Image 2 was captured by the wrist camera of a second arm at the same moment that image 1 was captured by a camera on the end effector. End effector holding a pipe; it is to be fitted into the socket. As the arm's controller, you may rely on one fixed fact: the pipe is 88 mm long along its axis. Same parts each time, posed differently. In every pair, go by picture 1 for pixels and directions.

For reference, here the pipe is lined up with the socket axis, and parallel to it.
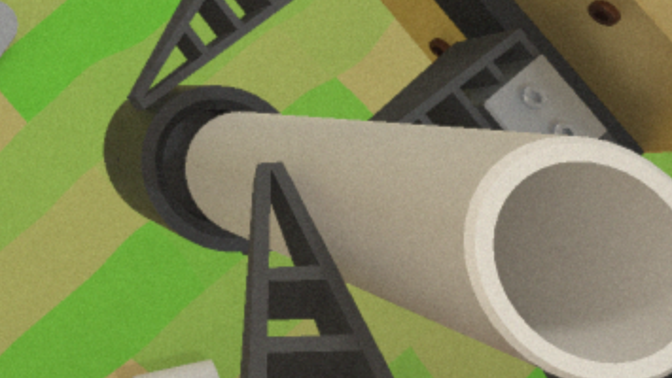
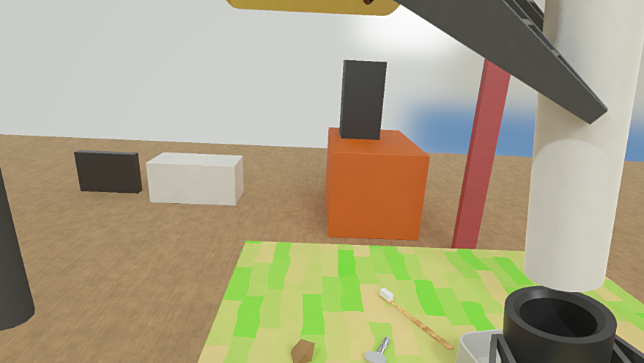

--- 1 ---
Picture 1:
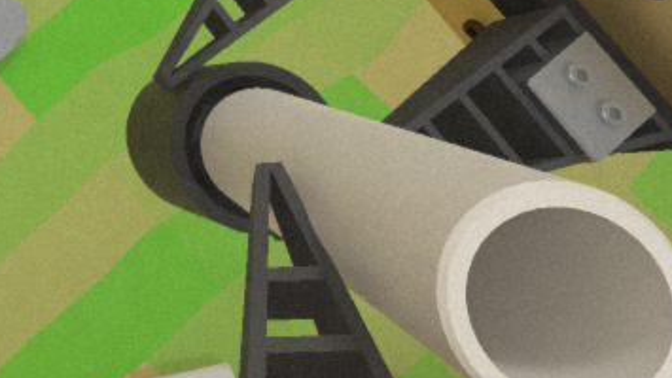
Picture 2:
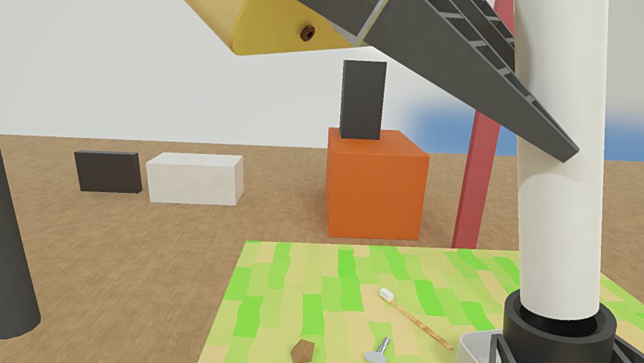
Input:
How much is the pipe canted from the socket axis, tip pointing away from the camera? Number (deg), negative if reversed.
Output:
+3
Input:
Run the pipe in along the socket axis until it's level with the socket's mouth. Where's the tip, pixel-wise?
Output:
[256, 147]
